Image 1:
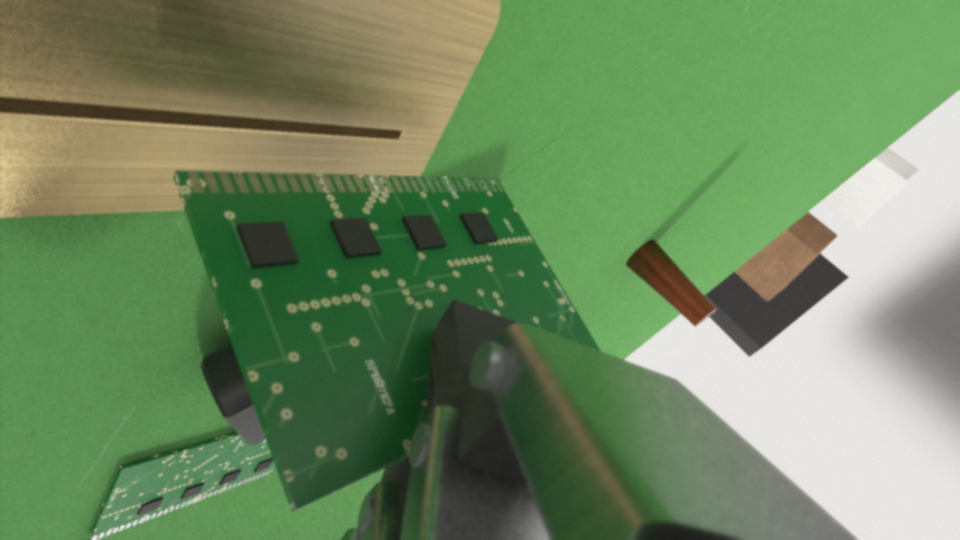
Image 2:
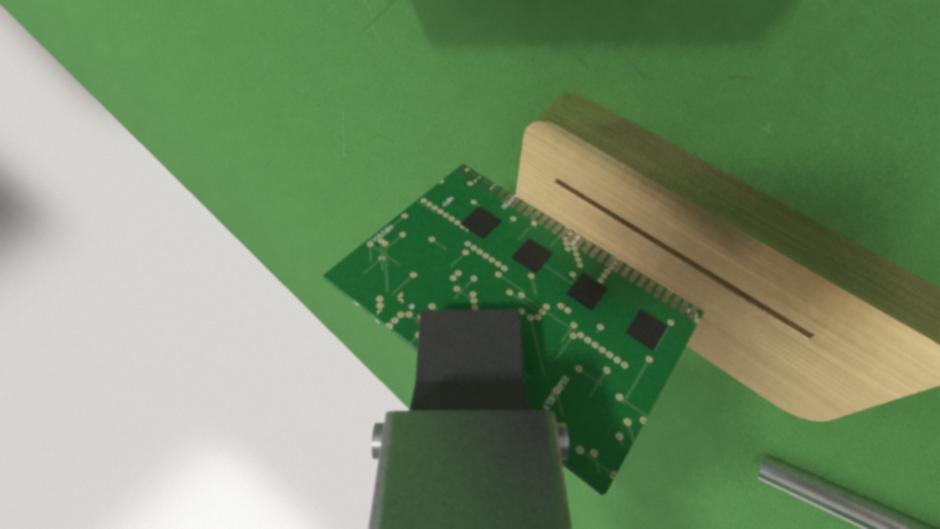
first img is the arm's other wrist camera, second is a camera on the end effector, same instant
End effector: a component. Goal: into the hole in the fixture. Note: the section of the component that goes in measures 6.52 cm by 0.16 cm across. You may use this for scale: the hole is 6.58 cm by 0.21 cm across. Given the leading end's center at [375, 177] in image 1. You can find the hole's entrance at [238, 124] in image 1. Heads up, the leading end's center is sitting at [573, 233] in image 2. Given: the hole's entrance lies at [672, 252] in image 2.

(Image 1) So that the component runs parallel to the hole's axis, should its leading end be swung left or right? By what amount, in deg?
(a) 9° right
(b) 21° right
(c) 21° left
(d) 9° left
d
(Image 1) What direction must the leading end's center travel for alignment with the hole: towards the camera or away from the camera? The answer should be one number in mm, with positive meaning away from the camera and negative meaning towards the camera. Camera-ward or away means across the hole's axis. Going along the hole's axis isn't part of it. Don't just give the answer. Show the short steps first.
Image 1: leading end at [375, 177], hole at [238, 124]
Image 2: leading end at [573, 233], hole at [672, 252]
Let g be the gap along the axis, d the offset away from image 1's camera, and s the offset to the right in image 1
s ≈ 13.3 mm
In image 1 it looks 17.8 mm out along the axis: 0.64 g + 0.76 d - 0.09 s = 17.8
In image 2 it looks 7.9 mm out along the axis: 0.81 g - 0.42 d + 0.41 s = 7.9
Solving: g = 11.1 mm, d = 15.6 mm
Answer: -15.6
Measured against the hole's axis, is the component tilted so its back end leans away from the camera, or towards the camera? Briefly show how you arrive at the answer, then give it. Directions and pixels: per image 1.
If it were straight, the component would be seen about 51° from end-on
It's seen about 58° from end-on
Its back end leans 58 - 51 = 7° away from the camera, so its leading end points towards the camera
Answer: away
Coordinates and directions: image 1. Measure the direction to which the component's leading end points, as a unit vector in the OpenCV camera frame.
[-0.46, -0.84, 0.30]
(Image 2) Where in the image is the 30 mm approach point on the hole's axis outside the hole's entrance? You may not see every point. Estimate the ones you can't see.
[603, 349]
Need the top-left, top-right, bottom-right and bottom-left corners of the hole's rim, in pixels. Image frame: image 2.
[557, 179], [811, 334], [805, 337], [556, 184]
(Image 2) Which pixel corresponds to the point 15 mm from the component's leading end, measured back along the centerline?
[539, 272]
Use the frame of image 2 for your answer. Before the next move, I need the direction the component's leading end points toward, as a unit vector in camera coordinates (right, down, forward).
[0.60, -0.59, 0.54]
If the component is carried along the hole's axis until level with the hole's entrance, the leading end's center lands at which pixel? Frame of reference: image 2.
[599, 202]
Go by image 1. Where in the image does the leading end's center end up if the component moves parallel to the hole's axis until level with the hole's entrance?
[346, 139]
